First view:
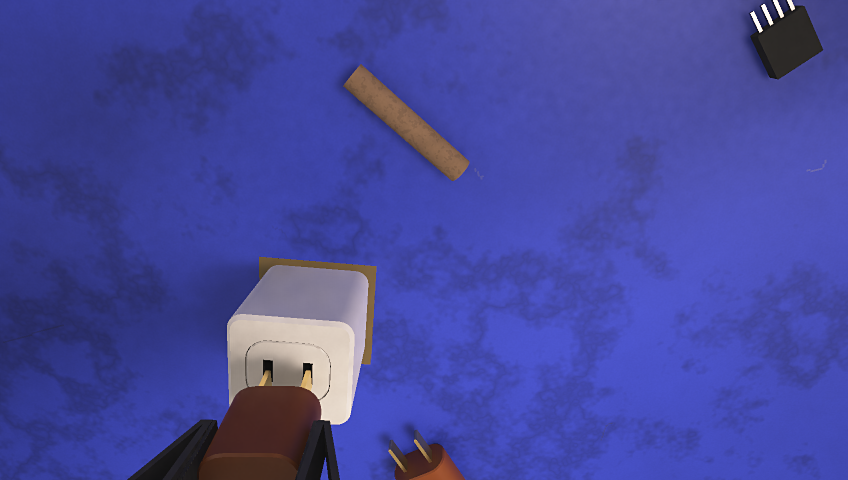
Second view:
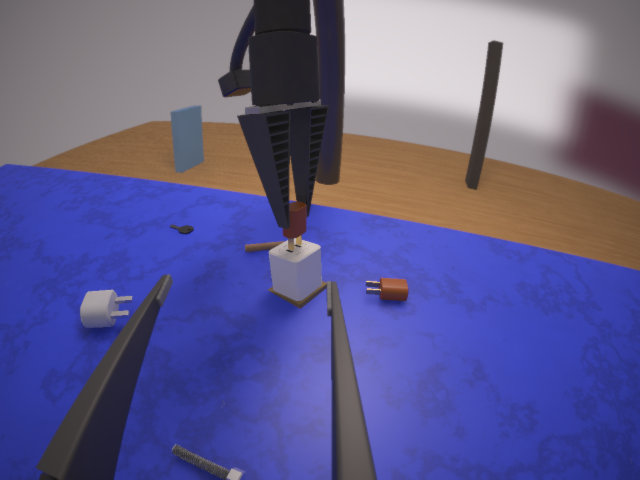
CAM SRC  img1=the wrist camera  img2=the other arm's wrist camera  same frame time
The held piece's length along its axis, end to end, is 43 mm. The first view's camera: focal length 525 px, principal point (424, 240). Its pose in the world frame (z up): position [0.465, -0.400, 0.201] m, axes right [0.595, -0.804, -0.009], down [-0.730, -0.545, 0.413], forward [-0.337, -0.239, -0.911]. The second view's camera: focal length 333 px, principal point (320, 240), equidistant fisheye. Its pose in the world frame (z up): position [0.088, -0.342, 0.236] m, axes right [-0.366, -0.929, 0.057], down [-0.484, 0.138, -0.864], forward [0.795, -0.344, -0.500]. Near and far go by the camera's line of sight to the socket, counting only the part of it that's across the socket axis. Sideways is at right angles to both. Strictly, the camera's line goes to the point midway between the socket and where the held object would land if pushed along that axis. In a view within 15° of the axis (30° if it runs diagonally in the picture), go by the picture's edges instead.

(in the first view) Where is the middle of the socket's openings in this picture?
(287, 372)

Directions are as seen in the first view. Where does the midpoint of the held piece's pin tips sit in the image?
(289, 378)

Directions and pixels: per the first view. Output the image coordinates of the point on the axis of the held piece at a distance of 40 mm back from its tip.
(253, 473)

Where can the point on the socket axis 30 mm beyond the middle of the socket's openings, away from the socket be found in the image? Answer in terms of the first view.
(260, 433)

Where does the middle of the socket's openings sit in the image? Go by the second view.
(293, 248)

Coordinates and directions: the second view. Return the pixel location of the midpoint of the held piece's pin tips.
(295, 247)

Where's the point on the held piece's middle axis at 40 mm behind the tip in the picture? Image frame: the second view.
(294, 208)

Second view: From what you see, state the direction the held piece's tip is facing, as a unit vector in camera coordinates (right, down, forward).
[-0.01, 0.89, 0.45]

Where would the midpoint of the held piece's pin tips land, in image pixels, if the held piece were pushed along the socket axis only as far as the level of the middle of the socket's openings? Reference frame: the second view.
(295, 248)

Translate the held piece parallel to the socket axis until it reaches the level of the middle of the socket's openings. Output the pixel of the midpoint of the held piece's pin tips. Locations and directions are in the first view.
(290, 375)

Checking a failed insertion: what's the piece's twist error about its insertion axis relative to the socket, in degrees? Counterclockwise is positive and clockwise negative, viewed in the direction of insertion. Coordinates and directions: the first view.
4.5°

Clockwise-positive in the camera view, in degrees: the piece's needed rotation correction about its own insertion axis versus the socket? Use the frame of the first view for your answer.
4.5°

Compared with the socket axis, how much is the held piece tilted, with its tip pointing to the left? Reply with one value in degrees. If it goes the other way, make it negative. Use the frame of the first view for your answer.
1.8

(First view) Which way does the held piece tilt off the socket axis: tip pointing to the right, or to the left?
left

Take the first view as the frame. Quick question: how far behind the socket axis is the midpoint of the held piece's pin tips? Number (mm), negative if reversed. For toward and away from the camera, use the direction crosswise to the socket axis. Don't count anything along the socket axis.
0.9

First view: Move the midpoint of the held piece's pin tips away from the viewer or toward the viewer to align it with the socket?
toward

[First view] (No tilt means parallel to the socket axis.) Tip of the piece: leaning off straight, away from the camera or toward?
Toward

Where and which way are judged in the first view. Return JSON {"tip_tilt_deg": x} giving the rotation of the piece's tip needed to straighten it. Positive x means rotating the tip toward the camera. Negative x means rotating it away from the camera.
{"tip_tilt_deg": -1.8}

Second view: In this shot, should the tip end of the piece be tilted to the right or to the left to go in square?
It should be tilted to the right.

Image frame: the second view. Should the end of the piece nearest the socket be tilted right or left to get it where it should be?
right

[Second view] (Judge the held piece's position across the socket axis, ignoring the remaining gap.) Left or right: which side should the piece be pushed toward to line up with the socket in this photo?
left

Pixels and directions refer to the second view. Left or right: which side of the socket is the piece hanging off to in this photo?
right
